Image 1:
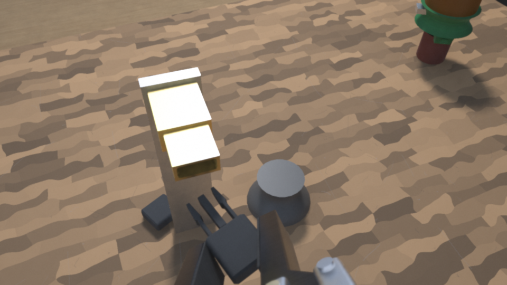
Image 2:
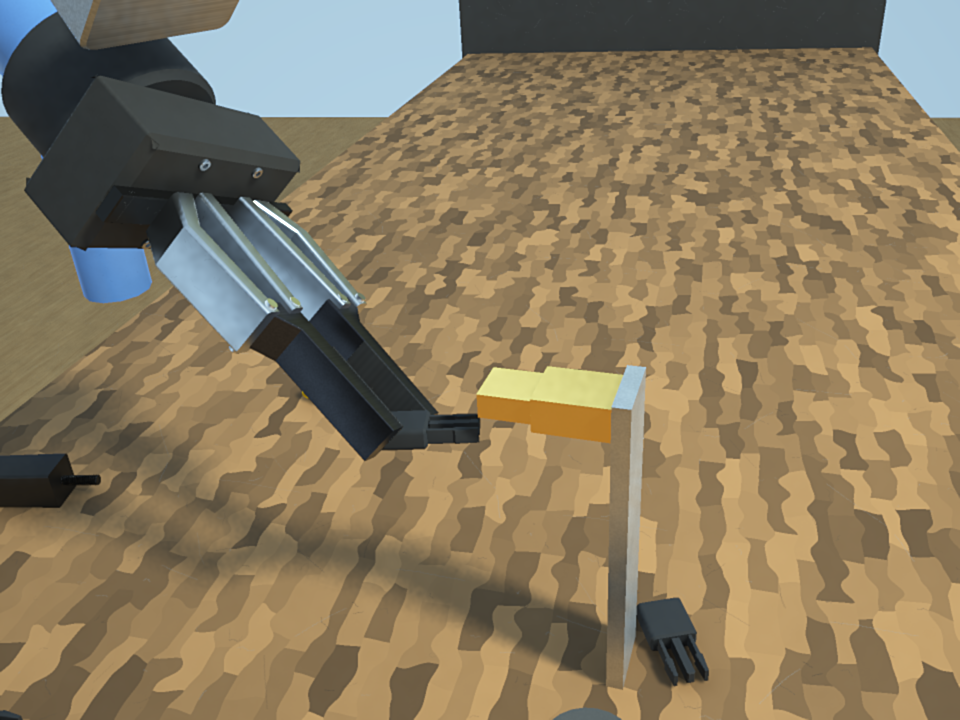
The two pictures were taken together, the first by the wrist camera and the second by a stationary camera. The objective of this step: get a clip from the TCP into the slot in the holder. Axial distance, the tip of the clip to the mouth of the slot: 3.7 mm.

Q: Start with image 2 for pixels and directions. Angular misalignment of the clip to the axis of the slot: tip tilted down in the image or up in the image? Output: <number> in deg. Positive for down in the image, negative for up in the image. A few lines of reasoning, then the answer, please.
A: Tip at (479, 427)
20 mm back along its center line: (427, 429)
If it were straight, that would be at (431, 421)
The difference has a component of 8.5 px down in the image
At about 2.58 px/mm, that's 8.5 / 2.58 = 3.3 mm
Its rear end leans asin(3.3 / 20) = 9° that way, so its tip points up in the image
Answer: -9
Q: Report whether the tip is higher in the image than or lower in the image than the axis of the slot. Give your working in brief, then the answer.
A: Tip at (479, 427), slot at (485, 391)
Gap along the axis ≈ 3.7 mm
Pushed straight in, it lands at (488, 429)
Its miss has a component of 36.4 px down in the image
Scale that way ≈ 2.65 px/mm
Offset = 36.4 / 2.65 = 13.7 mm
Answer: lower
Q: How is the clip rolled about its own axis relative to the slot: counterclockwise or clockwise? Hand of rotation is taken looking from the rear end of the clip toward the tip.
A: counterclockwise
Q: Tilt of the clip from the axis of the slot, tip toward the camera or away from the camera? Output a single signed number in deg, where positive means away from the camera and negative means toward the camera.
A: 14
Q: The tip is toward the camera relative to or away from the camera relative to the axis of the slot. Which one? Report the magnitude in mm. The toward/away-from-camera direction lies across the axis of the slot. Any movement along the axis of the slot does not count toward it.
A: away, 9.9 mm
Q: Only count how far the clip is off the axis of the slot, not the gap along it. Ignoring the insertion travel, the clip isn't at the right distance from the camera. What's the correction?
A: Bring it closer to the camera.
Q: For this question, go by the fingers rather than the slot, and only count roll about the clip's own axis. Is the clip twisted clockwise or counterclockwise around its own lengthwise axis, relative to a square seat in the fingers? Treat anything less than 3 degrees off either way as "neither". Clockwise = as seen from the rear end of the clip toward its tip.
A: clockwise
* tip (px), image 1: (201, 198)
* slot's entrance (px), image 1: (197, 168)
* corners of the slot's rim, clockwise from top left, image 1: (176, 168), (216, 158), (217, 168), (178, 178)
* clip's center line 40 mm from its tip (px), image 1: (253, 265)
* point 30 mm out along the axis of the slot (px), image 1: (216, 225)
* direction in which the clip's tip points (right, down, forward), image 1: [-0.59, -0.60, 0.54]
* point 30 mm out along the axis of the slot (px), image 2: (411, 382)
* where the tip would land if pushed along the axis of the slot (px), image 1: (199, 192)
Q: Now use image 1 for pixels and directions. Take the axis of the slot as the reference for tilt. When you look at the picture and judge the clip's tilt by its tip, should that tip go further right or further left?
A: The tip should go further right.
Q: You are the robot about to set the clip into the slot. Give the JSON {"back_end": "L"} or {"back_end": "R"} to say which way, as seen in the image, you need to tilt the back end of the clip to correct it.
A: {"back_end": "L"}
